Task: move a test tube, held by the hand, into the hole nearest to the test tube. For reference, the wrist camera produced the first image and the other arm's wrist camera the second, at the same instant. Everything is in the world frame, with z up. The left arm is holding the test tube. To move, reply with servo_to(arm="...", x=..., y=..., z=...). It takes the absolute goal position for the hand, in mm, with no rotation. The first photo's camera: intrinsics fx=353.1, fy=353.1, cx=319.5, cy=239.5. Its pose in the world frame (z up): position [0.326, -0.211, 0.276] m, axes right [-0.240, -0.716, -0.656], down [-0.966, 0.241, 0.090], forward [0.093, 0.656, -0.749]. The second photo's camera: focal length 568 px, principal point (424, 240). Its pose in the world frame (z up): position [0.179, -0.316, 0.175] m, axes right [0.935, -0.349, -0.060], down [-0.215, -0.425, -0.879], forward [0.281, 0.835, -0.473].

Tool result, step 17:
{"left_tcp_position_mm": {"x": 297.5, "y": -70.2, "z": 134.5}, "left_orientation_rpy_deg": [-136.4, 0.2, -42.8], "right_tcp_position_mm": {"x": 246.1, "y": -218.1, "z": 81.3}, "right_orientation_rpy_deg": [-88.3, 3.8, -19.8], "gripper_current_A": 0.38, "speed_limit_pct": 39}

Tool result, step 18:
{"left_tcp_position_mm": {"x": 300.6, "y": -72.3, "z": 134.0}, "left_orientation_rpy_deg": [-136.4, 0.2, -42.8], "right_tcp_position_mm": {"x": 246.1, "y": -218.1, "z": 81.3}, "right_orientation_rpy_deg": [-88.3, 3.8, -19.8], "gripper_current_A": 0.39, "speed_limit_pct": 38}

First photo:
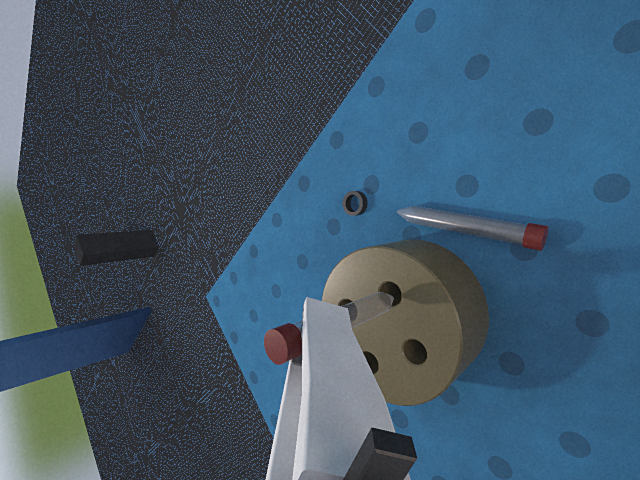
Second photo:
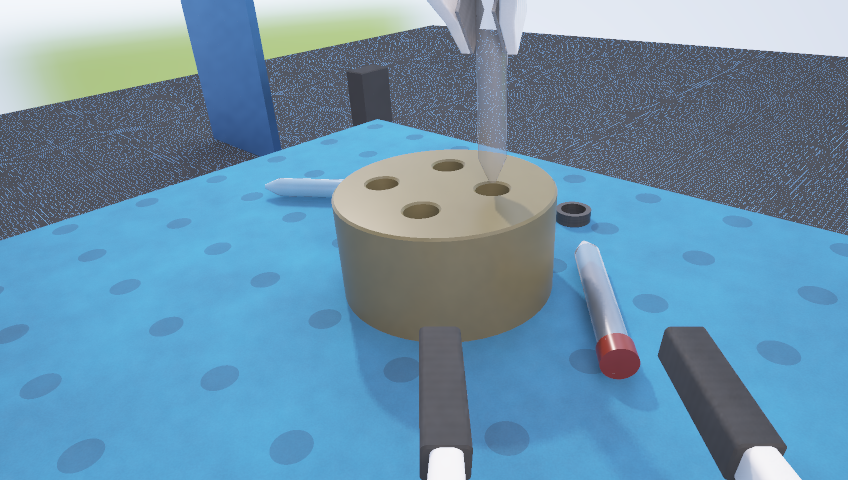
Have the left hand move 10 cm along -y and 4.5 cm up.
servo_to(arm="left", x=300.6, y=-172.3, z=179.0)
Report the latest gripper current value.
0.39 A
